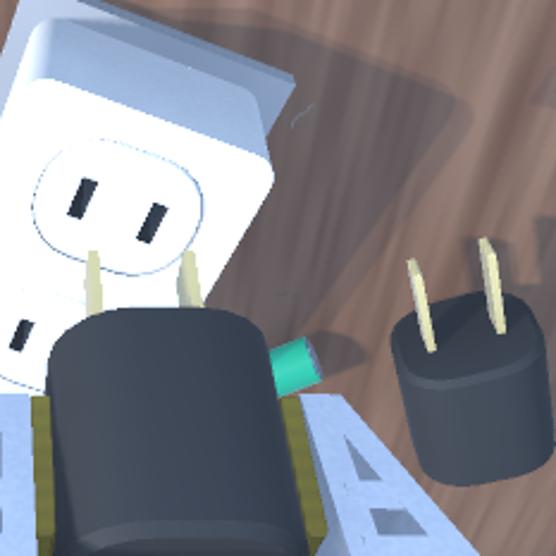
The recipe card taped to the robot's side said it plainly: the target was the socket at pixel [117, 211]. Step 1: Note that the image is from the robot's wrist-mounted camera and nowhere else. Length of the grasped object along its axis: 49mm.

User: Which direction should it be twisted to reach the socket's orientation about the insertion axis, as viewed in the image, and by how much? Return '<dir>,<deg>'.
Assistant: clockwise,17.3

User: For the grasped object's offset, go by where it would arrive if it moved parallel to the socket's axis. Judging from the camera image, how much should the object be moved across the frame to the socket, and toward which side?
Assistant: 3.1 mm toward the left

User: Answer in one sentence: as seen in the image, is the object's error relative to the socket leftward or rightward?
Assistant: Its error is rightward.

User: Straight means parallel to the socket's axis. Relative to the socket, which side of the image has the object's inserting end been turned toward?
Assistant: Left

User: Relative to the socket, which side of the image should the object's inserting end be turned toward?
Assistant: Right

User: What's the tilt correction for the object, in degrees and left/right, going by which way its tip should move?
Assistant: 4.3° right

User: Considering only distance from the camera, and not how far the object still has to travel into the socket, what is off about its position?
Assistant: It is too close to the camera

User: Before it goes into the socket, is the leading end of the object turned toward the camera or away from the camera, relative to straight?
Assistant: toward

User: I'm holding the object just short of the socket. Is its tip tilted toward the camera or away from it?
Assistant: Toward the camera.

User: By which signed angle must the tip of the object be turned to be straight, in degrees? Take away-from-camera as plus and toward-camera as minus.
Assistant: +13.4°
